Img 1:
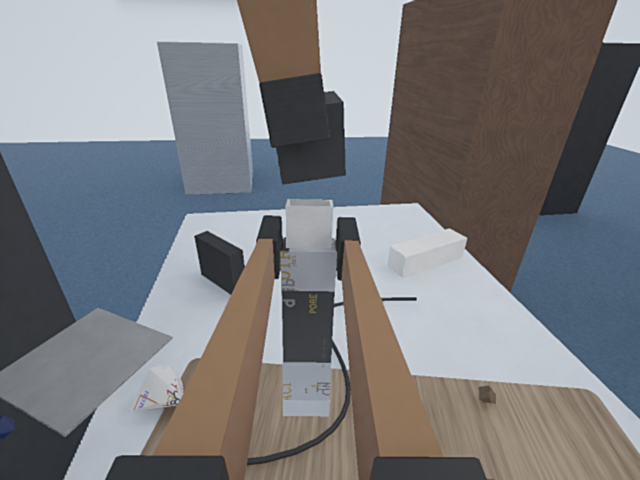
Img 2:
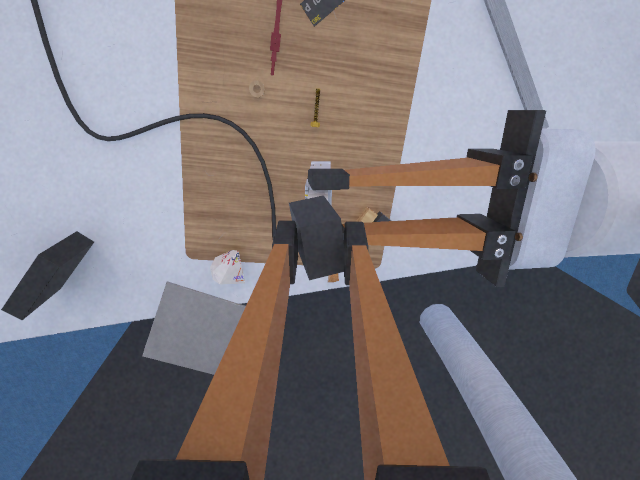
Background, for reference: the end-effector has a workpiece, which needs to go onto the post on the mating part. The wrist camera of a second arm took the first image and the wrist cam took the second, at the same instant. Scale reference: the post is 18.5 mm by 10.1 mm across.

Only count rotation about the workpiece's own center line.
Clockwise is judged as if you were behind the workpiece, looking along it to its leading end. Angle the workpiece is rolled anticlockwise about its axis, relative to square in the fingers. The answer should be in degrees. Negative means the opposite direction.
+8
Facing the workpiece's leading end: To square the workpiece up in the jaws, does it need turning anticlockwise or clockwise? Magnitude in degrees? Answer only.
8° anticlockwise
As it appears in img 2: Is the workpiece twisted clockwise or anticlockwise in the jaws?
Anticlockwise
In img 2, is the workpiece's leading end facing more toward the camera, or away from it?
Away
